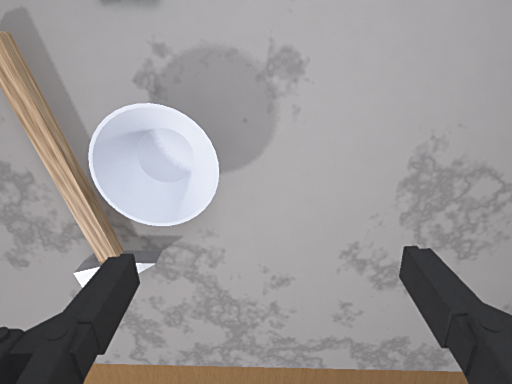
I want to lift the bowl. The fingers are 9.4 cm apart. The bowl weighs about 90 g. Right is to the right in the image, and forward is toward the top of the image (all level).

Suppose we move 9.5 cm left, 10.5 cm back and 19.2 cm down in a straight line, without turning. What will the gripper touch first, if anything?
Nothing
